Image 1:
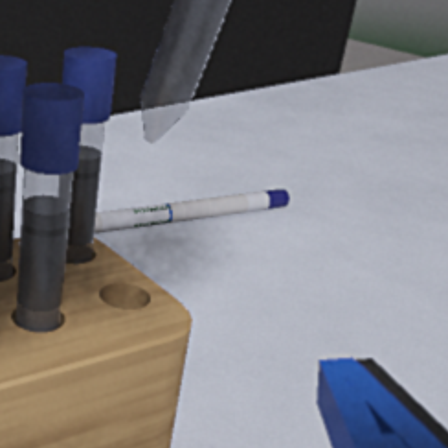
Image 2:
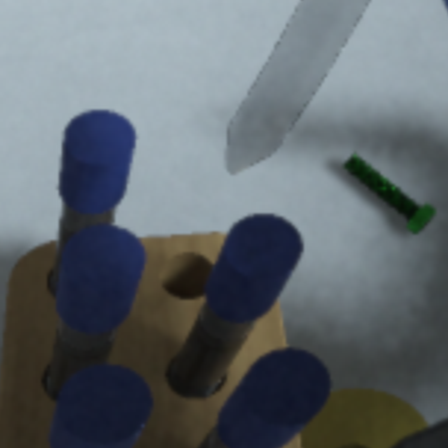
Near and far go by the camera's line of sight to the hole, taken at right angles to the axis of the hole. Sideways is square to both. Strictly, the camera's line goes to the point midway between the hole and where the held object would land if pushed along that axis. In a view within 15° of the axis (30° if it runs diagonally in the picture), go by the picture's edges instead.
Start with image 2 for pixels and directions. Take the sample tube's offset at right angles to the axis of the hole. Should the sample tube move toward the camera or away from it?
toward

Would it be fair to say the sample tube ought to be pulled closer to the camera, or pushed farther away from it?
pulled

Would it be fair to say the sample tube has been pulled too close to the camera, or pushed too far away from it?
pushed

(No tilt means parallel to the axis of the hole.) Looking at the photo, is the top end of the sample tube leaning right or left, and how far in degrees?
Right, 12°

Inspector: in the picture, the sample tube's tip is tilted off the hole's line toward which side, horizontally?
Left

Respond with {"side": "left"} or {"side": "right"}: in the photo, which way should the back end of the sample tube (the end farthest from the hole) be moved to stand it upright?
{"side": "left"}

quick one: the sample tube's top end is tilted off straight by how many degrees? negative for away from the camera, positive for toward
-9°

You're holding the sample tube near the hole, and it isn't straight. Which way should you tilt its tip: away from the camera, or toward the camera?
away

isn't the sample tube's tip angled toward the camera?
yes
